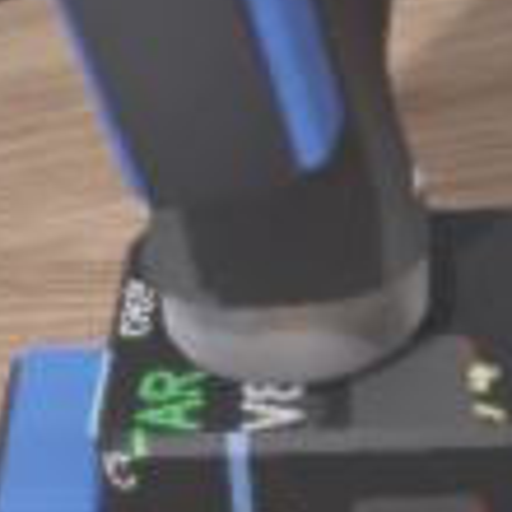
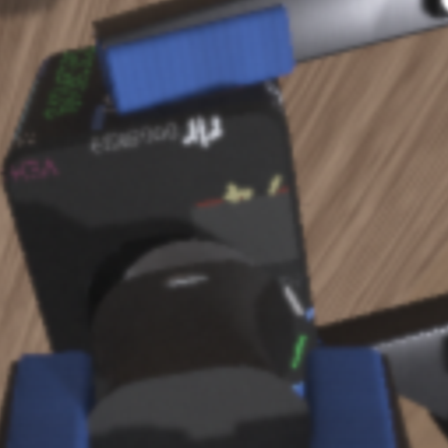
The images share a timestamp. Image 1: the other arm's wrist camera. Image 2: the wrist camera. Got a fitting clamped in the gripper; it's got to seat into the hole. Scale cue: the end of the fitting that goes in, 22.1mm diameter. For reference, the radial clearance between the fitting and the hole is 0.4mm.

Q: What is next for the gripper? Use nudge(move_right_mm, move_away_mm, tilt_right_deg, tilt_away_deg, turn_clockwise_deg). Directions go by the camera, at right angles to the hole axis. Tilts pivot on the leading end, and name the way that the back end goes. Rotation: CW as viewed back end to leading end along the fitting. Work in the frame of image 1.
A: nudge(-0.4, 3.9, 3, 1, 0)
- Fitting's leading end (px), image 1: (297,314)
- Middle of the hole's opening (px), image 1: (292,304)
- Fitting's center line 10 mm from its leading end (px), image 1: (285,207)
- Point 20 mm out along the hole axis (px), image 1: (278,81)
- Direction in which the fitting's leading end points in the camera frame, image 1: [0.08, 0.75, 0.65]
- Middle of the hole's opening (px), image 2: (167,313)
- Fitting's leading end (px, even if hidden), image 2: (193,309)
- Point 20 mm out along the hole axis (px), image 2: (164,386)
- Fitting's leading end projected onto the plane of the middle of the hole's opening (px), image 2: (193,305)
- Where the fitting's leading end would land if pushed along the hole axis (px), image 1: (297,326)
